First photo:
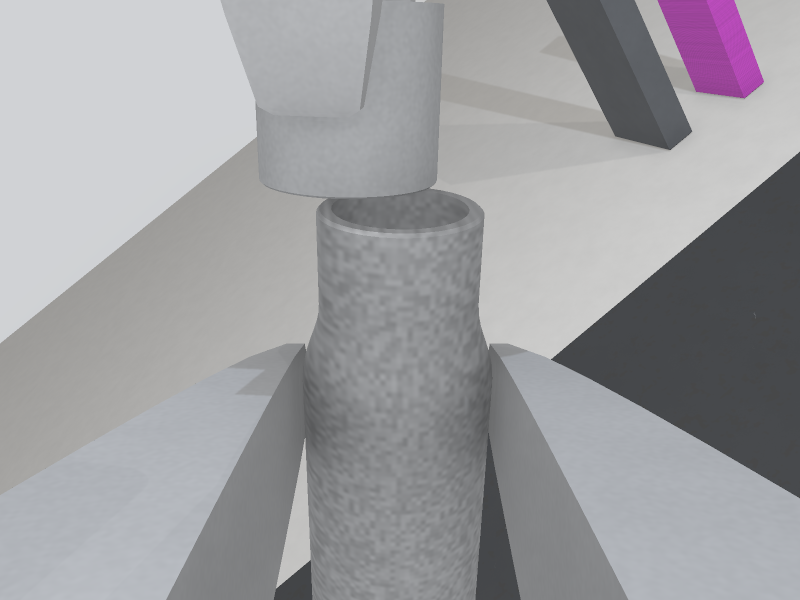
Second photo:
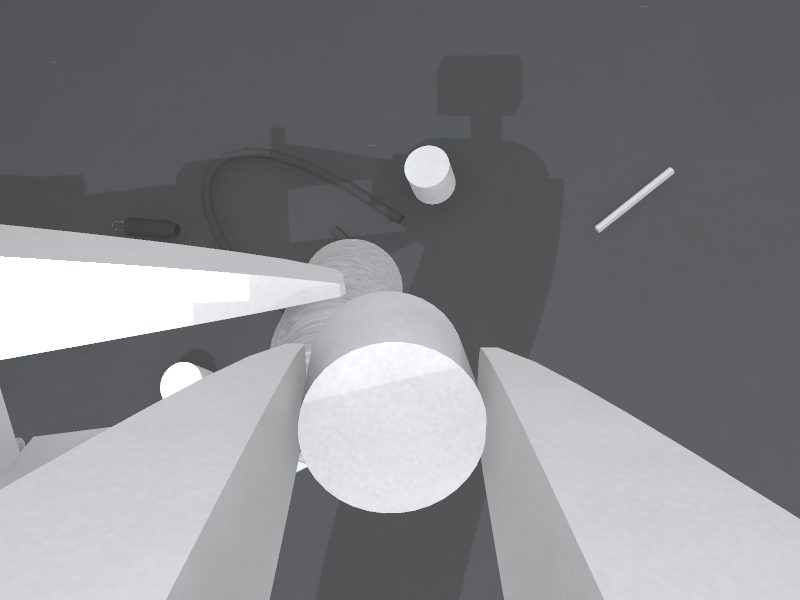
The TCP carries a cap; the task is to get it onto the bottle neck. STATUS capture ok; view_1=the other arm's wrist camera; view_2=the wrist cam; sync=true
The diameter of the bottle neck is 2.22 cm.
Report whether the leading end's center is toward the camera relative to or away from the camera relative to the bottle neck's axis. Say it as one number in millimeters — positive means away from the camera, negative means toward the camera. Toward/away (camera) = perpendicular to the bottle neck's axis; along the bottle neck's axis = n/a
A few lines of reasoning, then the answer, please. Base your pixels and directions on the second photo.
The second photo: leading end at [387, 364], bottle neck at [325, 411]
The first photo: leading end at [348, 179], bottle neck at [400, 207]
Let g be the gap along the axis, d the offset away from the second photo's camera, and s the offset to the right in the second photo
s ≈ 9.3 mm
In the second photo it looks -9.6 mm out along the axis: 0.44 g + 0.89 d - 0.07 s = -9.6
In the first photo it looks 4.0 mm out along the axis: 0.96 g - 0.07 d + 0.28 s = 4.0
Solving: g = 0.7 mm, d = -10.4 mm
Answer: -10.4

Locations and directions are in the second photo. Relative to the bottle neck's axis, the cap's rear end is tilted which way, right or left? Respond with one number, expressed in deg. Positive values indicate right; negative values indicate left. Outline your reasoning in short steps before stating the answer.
Leading end at [387, 364]
20 mm back along its center line: [391, 417]
If it were straight, that would be at [385, 417]
The difference has a component of 6.7 px right
At about 7.09 px/mm, that's 6.7 / 7.09 = 0.9 mm
Its rear end leans asin(0.9 / 20) = 3° that way, so its leading end points left
Answer: 3
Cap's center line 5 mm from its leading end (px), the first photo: [348, 144]
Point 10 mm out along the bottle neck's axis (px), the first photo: [401, 131]
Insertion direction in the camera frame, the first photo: [-0.01, 0.91, 0.41]
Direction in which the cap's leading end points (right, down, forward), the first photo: [-0.02, 0.93, 0.36]
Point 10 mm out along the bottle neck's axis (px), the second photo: [319, 438]
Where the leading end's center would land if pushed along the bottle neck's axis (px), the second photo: [387, 363]
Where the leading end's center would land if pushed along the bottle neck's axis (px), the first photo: [348, 183]

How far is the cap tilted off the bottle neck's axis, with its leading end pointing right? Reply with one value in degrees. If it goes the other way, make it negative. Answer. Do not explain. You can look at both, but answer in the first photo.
-1

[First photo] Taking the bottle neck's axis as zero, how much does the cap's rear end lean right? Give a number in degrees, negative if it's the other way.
1
